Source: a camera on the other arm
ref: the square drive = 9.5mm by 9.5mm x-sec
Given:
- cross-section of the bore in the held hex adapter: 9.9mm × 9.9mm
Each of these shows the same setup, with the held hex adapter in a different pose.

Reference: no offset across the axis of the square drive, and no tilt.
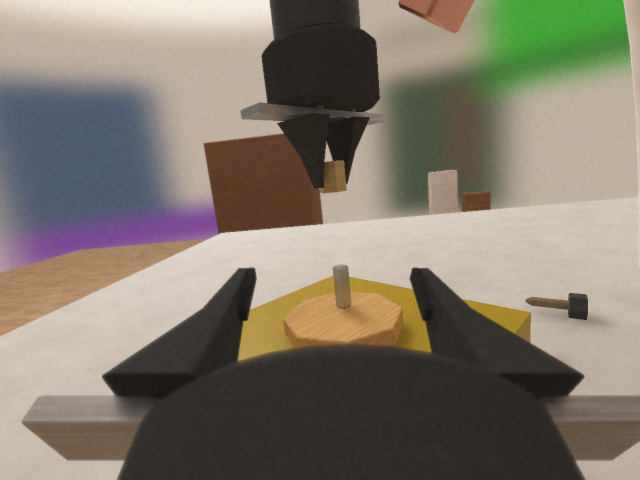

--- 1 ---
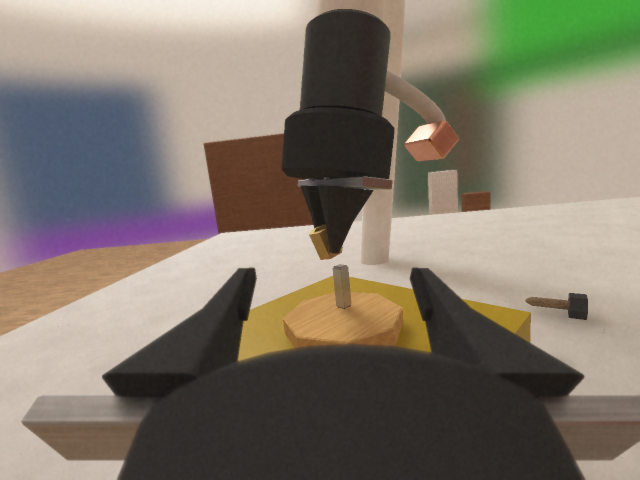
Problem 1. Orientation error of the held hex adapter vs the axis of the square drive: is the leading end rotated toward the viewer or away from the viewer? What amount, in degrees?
away, 7°
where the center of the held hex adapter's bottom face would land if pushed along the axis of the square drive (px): [333, 267]
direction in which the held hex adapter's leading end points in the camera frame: [0.39, 0.88, 0.28]
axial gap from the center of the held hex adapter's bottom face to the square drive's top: 10.9 mm

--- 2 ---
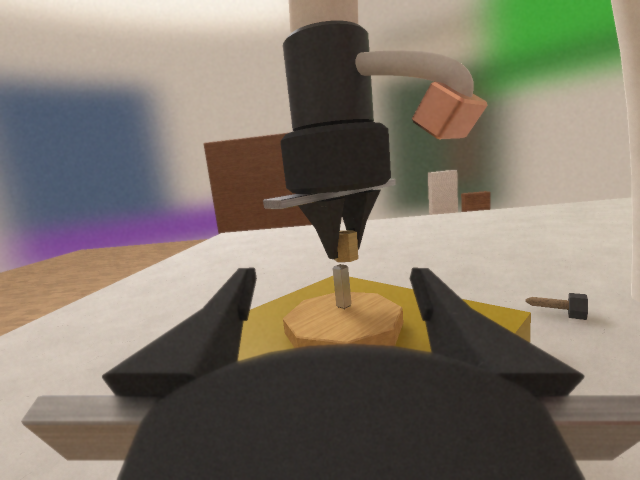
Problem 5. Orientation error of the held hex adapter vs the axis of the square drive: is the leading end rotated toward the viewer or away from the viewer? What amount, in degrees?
toward, 1°
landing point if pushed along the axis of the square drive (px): [346, 262]
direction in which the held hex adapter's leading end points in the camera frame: [0.08, 0.98, 0.18]
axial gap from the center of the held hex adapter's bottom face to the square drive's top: 2.8 mm

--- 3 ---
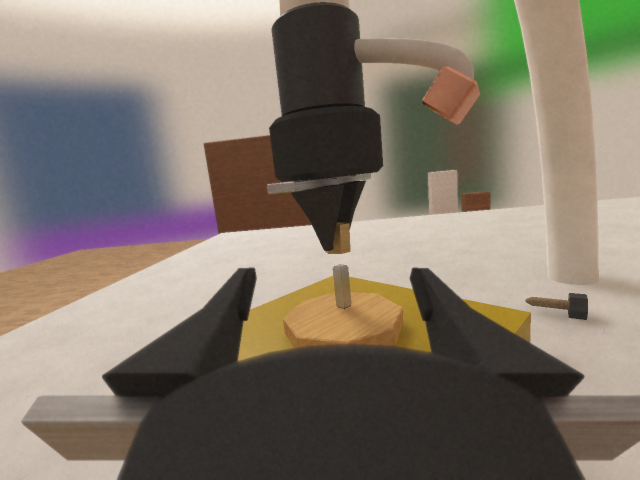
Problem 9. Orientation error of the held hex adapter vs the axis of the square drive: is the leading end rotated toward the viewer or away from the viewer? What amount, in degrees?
toward, 2°
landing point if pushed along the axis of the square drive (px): [339, 265]
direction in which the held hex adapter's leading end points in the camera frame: [0.06, 0.99, 0.15]
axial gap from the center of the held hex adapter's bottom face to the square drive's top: 11.7 mm

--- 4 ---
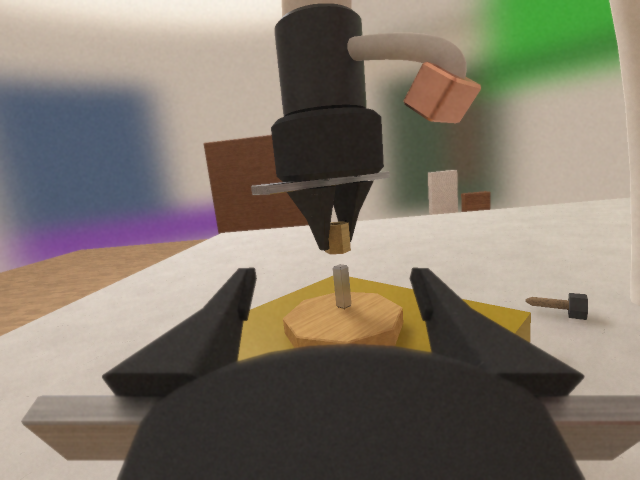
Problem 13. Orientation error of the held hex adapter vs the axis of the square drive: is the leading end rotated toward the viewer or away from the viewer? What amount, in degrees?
0°
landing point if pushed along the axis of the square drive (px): [339, 265]
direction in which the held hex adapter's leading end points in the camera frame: [0.10, 0.98, 0.19]
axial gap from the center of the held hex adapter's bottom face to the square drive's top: 11.5 mm

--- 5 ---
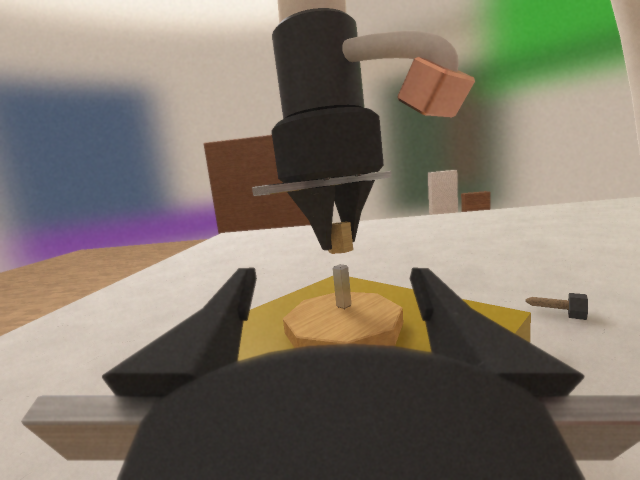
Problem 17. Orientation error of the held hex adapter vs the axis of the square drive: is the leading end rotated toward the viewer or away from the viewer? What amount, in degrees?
toward, 4°
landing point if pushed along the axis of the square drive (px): [342, 264]
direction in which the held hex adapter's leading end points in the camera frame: [0.13, 0.98, 0.12]
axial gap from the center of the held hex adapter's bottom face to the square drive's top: 11.2 mm

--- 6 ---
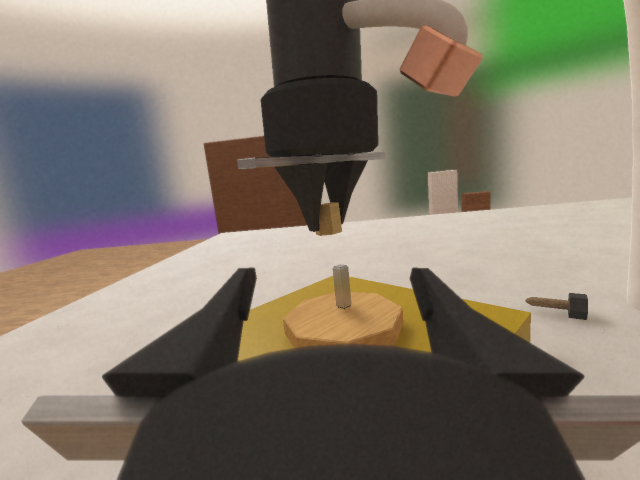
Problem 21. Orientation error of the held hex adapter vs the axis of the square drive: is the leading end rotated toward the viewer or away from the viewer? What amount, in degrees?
toward, 2°
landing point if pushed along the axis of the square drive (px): [332, 268]
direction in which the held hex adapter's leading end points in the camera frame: [0.14, 0.98, 0.16]
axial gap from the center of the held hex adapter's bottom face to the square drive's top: 28.3 mm

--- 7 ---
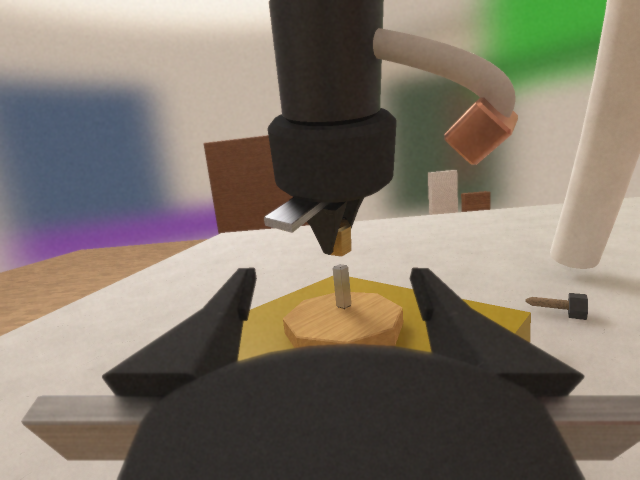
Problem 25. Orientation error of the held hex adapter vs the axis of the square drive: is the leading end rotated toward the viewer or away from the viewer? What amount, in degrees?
away, 21°
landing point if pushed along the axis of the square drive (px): [340, 265]
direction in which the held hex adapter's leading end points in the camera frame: [0.06, 0.85, 0.53]
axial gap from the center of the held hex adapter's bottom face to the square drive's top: 13.2 mm
